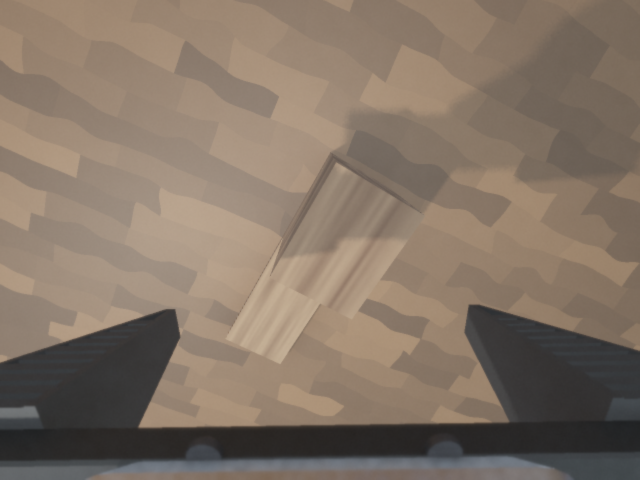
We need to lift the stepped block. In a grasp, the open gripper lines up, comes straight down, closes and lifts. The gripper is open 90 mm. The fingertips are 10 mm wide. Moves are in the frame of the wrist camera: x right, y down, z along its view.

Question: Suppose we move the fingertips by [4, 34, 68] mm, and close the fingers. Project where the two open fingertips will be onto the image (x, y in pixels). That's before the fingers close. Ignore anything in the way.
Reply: [243, 352] and [413, 350]

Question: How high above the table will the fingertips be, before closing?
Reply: 44 mm

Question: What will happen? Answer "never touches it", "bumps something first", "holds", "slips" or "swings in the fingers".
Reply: never touches it

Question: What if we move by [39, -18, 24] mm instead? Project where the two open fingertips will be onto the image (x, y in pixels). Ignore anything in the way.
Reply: [305, 261] and [537, 257]

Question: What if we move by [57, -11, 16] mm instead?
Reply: [354, 281] and [602, 277]

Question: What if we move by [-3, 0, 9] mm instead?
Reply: [181, 315] and [443, 311]

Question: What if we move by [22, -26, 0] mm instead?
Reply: [248, 241] and [537, 236]
